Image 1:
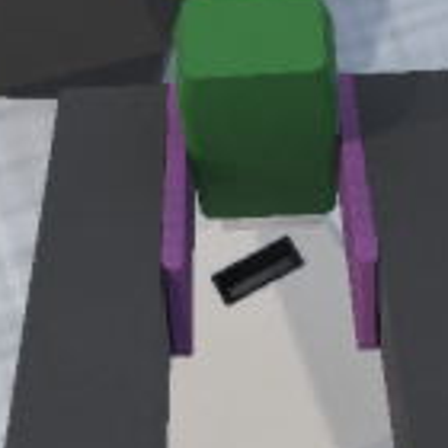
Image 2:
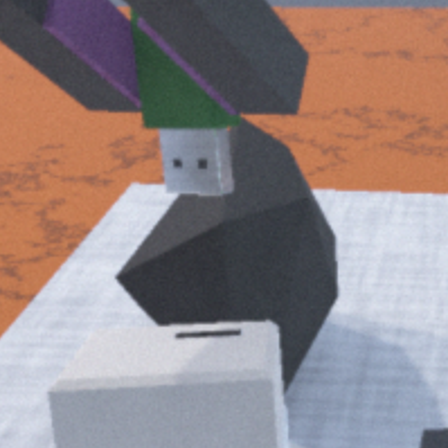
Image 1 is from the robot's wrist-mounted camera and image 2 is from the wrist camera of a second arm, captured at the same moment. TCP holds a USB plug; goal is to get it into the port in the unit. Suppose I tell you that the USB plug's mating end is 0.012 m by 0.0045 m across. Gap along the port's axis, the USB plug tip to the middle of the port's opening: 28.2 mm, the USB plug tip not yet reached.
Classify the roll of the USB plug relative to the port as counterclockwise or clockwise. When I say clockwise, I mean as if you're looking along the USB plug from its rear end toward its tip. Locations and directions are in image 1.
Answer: clockwise
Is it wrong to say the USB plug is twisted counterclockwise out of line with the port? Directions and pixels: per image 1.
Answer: Yes
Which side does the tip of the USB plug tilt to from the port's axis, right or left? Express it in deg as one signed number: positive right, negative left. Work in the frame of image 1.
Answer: 1
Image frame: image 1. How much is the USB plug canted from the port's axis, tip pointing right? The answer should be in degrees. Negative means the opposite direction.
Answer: 1
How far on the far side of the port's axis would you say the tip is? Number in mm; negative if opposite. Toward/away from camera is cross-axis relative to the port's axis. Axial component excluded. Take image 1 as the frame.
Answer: -2
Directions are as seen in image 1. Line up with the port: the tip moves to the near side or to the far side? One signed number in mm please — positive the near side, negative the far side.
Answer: -2
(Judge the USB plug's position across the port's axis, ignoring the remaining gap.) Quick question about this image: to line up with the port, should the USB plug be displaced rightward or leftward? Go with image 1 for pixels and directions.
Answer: It should be displaced leftward.
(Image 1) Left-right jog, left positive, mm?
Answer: 2 mm
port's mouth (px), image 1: (257, 270)
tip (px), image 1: (270, 212)
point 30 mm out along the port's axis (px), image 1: (250, 190)
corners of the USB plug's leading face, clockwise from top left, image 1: (220, 197), (318, 192), (321, 227), (221, 232)
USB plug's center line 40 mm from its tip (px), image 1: (256, 68)
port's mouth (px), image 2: (208, 334)
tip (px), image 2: (199, 192)
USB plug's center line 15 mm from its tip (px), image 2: (191, 110)
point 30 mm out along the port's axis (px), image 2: (194, 181)
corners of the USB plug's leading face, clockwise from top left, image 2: (165, 193), (178, 190), (234, 191), (221, 194)
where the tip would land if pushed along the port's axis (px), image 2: (212, 337)
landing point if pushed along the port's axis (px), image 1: (274, 284)
